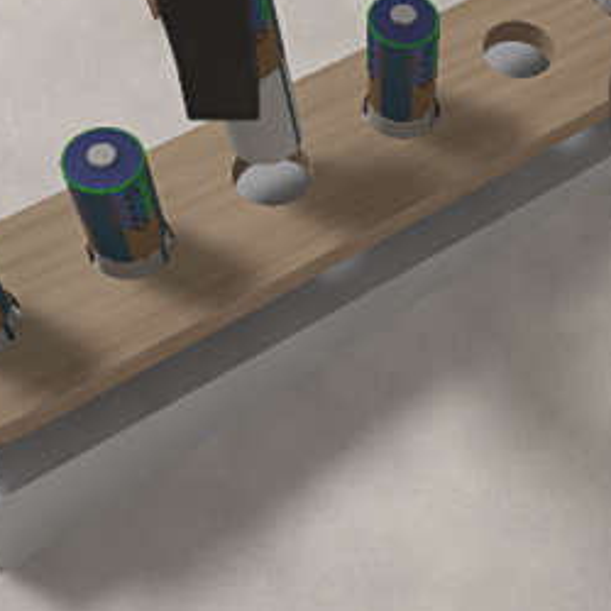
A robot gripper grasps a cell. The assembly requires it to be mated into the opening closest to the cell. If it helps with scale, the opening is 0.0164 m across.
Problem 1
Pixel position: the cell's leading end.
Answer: (266, 136)
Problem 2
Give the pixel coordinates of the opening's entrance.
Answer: (272, 172)
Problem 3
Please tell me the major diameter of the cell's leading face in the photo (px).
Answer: 74 px
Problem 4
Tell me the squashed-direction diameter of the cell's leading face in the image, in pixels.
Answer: 59 px
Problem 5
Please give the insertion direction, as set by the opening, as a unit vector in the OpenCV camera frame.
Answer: [-0.15, 0.47, 0.87]
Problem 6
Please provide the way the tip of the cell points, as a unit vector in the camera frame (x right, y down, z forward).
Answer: [-0.07, 0.46, 0.88]
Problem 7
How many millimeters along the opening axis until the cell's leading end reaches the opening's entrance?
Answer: 12.1 mm
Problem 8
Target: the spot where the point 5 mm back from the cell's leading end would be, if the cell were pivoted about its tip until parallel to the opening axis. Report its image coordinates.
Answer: (264, 121)
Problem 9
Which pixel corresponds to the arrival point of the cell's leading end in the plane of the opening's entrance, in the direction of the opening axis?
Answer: (270, 171)
